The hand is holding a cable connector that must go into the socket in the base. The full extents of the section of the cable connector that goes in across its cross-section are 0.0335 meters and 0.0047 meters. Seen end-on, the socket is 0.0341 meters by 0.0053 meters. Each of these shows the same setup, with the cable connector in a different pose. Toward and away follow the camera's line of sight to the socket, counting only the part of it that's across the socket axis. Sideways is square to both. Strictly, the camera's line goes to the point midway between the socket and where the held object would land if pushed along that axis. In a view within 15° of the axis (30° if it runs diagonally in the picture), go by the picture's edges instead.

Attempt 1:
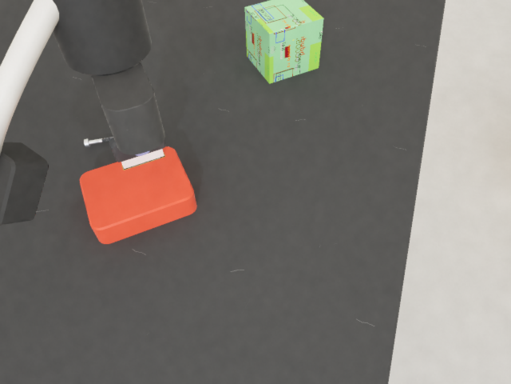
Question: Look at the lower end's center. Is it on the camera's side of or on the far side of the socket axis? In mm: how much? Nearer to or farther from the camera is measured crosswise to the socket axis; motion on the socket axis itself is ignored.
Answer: 0 mm

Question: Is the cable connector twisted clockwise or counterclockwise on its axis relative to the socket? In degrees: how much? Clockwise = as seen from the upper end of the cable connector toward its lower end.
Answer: 0°

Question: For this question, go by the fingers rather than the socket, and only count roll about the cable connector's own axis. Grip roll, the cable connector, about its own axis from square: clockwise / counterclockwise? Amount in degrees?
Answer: 0°

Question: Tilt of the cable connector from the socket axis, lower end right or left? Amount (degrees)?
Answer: 0°

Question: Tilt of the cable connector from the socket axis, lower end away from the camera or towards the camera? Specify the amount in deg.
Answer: 0°

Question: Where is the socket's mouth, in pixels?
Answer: (143, 160)

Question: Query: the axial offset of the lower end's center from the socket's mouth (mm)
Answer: 0 mm

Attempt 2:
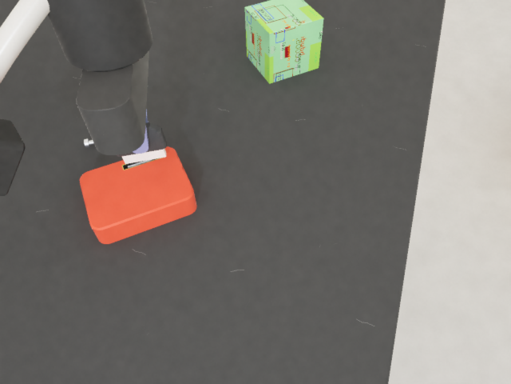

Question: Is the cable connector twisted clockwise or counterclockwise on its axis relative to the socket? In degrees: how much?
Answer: clockwise, 17°

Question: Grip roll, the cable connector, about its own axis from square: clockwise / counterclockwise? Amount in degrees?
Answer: 0°

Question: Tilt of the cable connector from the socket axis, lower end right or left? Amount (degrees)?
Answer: right, 4°

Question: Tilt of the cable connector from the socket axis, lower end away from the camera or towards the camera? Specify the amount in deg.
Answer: towards, 4°

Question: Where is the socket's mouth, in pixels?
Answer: (143, 160)

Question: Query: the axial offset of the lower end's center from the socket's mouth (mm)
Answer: 3 mm

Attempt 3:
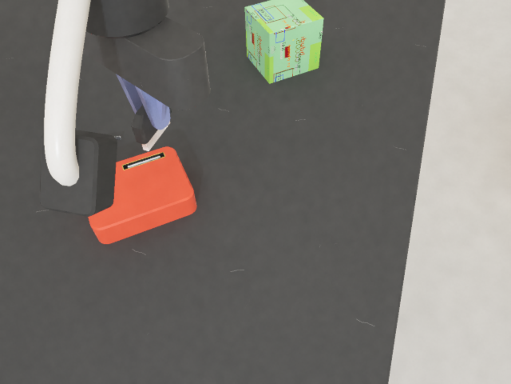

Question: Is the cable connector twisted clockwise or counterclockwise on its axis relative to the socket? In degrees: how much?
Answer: counterclockwise, 44°

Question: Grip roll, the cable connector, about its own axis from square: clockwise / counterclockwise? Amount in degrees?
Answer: counterclockwise, 19°

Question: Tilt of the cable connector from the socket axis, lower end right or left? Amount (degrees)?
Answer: 0°

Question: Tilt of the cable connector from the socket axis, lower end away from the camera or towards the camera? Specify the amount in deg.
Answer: away, 1°

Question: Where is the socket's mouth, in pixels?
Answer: (143, 160)

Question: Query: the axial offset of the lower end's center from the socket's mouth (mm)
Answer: 23 mm

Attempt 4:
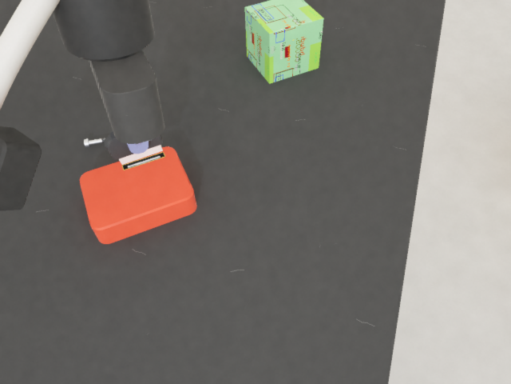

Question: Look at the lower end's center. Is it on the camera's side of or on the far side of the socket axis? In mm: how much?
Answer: camera's side, 3 mm

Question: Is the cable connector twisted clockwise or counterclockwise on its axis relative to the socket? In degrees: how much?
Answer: clockwise, 5°

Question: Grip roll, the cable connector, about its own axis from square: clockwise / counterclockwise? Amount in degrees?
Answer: clockwise, 5°

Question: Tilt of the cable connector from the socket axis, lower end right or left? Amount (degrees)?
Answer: right, 7°

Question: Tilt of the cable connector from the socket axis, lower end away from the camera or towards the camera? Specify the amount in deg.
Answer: away, 6°

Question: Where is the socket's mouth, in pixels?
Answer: (143, 160)

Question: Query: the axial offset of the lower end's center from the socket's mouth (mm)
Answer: 9 mm

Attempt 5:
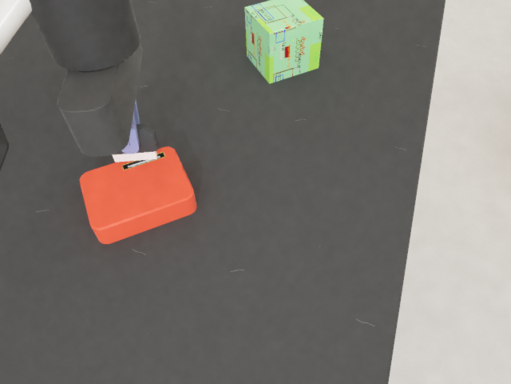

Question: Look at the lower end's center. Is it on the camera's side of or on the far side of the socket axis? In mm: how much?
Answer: 0 mm

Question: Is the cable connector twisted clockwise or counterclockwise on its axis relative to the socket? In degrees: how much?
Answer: clockwise, 20°

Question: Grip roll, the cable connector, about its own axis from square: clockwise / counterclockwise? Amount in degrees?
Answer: 0°

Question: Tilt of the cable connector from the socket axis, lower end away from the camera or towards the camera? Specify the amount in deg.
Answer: towards, 1°

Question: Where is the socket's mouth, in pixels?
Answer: (143, 160)

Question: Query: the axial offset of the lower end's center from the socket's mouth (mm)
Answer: 5 mm

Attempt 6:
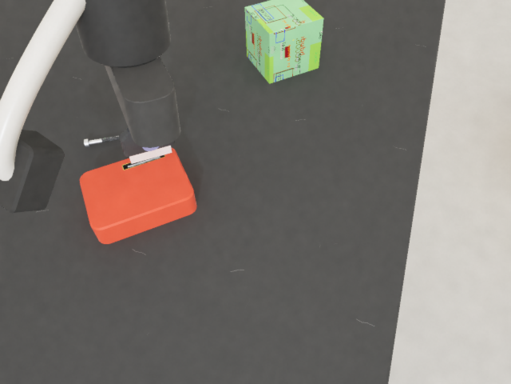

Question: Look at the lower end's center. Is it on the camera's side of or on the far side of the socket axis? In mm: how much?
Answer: 0 mm

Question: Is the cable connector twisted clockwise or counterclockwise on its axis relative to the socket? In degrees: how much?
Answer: 0°

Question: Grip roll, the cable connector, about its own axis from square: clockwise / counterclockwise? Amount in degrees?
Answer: 0°

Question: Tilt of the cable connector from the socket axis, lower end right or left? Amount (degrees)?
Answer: left, 3°

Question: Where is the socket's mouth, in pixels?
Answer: (143, 160)

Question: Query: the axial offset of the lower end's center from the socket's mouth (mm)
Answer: 2 mm

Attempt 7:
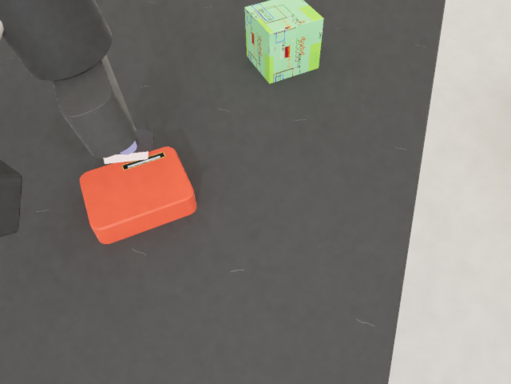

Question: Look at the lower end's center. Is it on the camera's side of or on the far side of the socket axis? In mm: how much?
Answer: 0 mm

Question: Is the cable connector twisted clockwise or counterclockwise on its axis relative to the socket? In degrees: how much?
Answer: 0°

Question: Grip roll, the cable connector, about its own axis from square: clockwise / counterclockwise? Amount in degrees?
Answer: 0°

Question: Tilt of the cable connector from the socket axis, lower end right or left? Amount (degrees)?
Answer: left, 16°

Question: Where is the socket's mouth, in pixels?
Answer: (143, 160)

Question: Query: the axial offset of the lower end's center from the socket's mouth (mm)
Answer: 7 mm

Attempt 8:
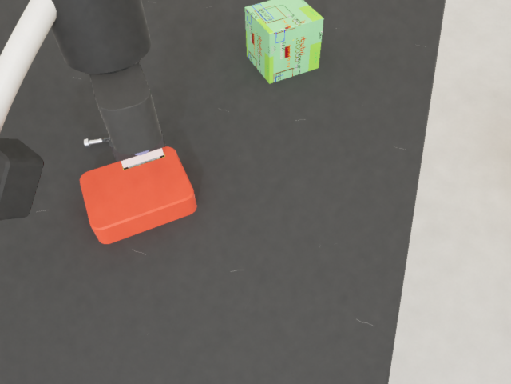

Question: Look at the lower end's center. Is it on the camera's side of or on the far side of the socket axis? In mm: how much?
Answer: 0 mm

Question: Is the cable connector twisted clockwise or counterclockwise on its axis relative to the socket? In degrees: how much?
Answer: 0°

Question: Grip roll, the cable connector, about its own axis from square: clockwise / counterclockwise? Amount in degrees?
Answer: counterclockwise, 2°

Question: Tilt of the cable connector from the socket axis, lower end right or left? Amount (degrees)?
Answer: 0°

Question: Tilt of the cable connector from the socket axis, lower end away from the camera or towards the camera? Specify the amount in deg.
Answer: 0°

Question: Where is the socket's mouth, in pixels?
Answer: (143, 160)

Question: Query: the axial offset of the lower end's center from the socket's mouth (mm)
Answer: 1 mm
